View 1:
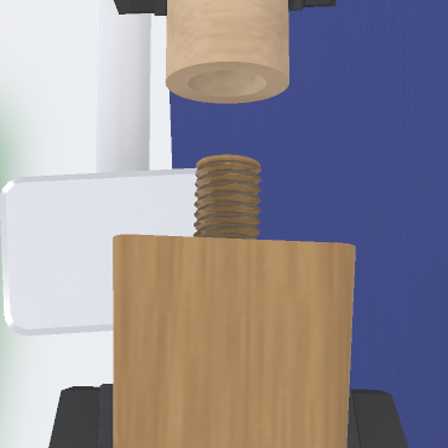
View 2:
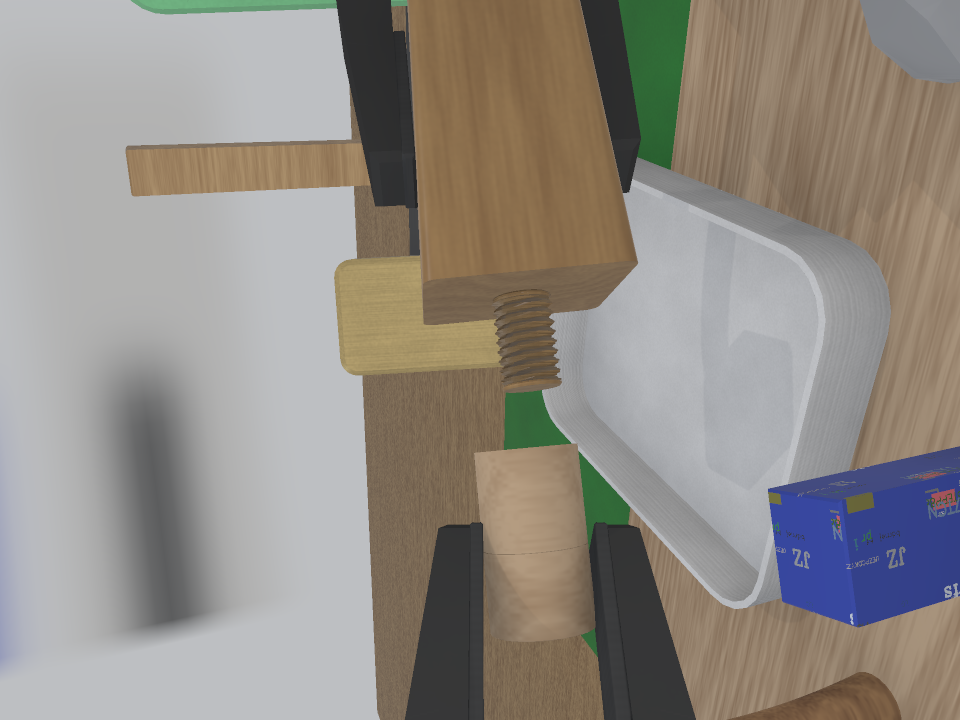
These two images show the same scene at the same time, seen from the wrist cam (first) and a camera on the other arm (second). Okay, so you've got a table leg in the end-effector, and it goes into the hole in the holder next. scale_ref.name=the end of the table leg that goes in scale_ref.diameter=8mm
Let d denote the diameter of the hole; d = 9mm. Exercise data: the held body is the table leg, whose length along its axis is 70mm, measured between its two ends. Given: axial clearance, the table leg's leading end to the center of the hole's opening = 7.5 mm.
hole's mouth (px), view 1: [227, 83]
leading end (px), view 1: [228, 163]
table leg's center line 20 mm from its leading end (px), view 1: [225, 331]
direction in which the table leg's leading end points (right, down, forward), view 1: [0.04, -0.95, 0.29]
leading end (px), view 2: [532, 388]
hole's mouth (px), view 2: [525, 448]
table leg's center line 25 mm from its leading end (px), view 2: [509, 203]
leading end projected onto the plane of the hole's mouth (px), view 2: [538, 446]
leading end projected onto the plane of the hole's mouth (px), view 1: [228, 104]

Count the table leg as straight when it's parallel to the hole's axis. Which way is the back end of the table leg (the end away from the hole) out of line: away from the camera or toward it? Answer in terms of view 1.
Toward it

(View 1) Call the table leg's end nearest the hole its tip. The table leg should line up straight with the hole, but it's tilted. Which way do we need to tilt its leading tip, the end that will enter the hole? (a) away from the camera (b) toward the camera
b

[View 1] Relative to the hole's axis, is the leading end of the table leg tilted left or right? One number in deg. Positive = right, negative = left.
1

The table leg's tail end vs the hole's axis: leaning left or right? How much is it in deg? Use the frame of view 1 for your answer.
1° left

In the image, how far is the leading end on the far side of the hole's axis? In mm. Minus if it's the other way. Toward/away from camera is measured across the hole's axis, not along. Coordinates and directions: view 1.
7.4

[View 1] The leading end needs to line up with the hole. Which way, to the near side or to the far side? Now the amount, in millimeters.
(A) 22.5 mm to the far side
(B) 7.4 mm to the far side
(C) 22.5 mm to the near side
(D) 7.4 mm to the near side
D

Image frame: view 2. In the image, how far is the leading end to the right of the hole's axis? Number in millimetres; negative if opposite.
1.7

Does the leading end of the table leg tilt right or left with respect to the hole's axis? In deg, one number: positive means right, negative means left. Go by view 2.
1
